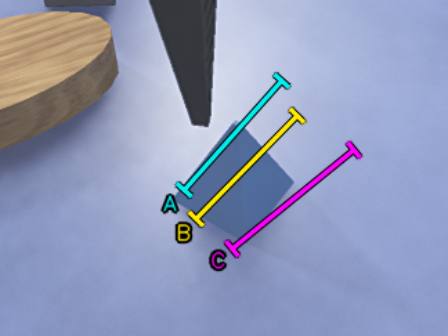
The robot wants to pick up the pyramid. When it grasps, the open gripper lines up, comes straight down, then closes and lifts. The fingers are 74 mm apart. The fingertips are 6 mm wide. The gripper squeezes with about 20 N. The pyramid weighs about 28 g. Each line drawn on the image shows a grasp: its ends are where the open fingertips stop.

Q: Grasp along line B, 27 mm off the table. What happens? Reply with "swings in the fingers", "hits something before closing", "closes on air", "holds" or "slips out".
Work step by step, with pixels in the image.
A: Open fingertips: (196, 218) and (297, 115)
Way in: clear.
The fingers overlap it by 11 mm from their tips.
Width at the pads: 19 mm
Once gripped, the pads press on it about 25° from head-on.
Weight: about 28 g
Center of mass: (234, 174), 8 mm horizontally from the middle of where it's gripped
The pads can hold that.
Answer: holds
